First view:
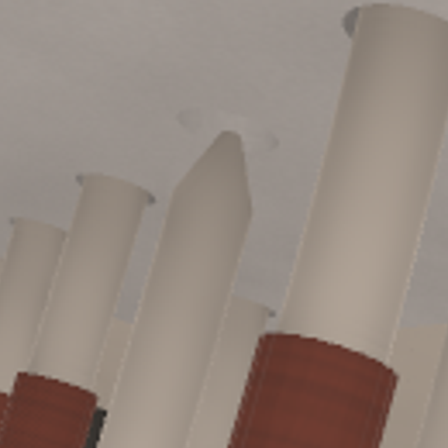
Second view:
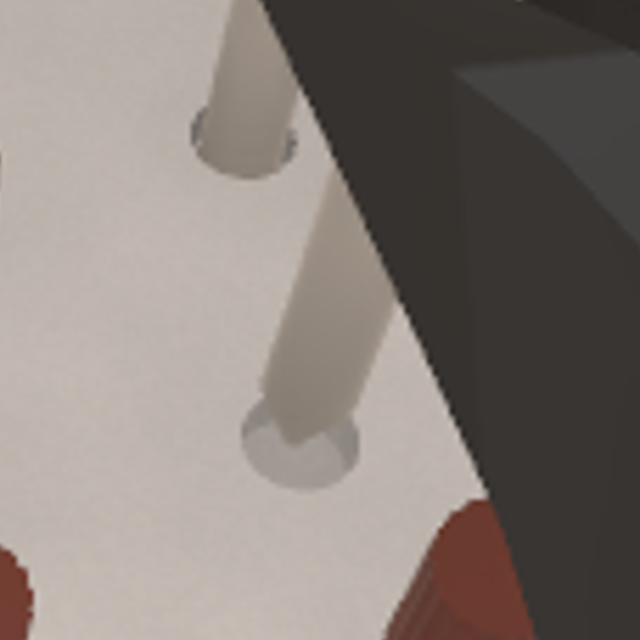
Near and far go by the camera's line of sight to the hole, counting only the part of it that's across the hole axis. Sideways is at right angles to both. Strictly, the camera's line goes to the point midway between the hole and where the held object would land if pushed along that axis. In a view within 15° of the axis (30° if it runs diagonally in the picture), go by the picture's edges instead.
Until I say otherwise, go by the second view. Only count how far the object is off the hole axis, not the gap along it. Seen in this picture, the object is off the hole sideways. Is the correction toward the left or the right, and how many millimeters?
Toward the right, 1 mm

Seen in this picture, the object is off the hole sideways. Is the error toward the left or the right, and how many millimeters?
Toward the left, 1 mm
